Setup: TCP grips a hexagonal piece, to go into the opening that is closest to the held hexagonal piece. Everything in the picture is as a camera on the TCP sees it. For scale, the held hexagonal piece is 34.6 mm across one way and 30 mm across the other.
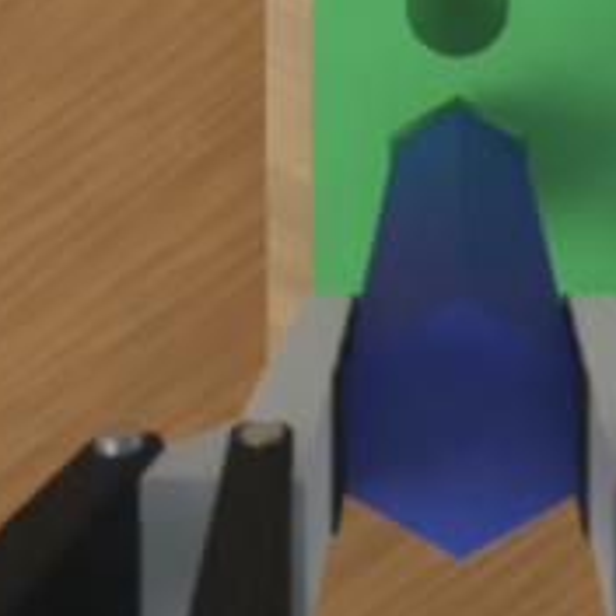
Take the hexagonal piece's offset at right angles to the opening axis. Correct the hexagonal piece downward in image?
Yes
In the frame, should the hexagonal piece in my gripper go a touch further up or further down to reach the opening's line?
down
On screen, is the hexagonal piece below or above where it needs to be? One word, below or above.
above
